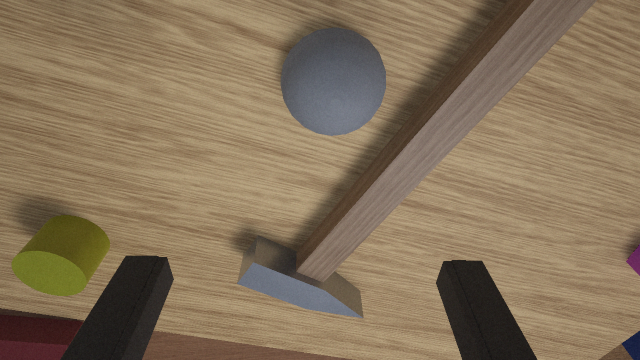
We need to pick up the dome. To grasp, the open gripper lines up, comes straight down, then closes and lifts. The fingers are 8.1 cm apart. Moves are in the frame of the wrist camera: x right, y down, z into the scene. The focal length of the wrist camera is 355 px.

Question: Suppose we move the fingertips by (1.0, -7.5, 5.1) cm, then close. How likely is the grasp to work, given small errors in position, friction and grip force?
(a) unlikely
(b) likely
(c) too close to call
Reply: c

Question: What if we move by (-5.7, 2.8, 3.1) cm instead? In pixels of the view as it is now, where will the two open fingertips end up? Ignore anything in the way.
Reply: (58, 320) and (268, 322)

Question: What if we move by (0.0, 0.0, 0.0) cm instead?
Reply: (172, 267) and (440, 271)
